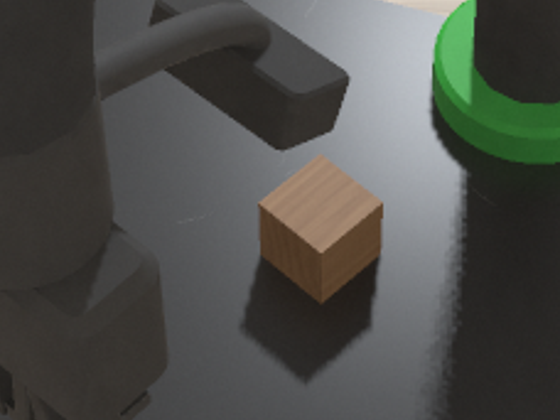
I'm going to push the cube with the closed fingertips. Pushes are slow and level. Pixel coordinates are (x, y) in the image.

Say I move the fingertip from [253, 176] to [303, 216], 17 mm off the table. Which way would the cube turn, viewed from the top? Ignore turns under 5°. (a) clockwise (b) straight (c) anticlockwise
b

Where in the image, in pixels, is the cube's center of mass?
[320, 228]

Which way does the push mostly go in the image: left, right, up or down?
right
